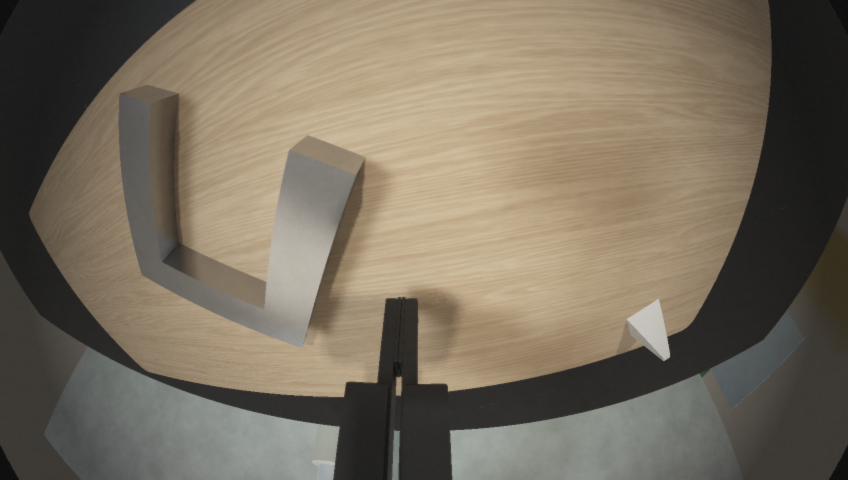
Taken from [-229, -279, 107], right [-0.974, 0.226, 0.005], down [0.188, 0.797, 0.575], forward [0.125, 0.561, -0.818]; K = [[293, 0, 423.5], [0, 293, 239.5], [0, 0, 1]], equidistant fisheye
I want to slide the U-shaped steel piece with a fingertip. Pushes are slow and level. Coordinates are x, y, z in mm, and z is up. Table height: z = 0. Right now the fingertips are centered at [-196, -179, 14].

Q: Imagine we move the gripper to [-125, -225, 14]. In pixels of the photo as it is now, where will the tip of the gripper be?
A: [237, 258]

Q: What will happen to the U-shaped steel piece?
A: It slides along with almost no turn.

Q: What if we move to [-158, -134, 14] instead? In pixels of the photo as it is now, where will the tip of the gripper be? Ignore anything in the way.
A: [364, 362]

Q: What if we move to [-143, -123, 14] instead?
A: [349, 371]

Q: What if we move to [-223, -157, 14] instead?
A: [466, 325]

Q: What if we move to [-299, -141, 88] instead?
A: [644, 431]
